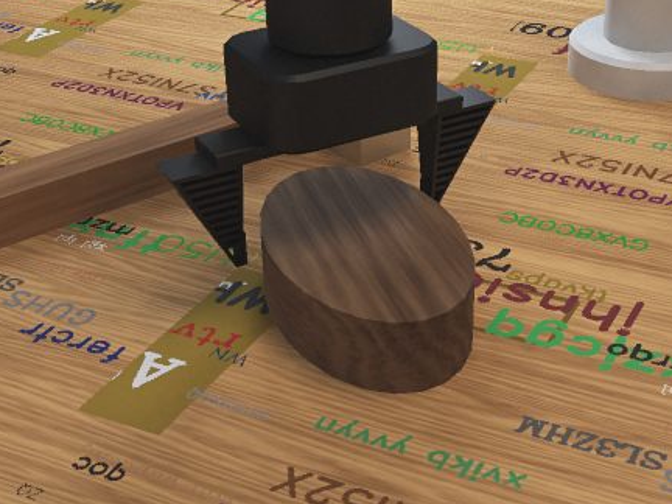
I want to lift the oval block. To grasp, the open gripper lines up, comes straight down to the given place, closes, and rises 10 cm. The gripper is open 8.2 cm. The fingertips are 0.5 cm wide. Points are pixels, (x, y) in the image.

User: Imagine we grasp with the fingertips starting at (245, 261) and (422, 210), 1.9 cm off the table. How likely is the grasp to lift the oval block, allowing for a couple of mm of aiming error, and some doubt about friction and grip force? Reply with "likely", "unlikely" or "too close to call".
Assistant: likely
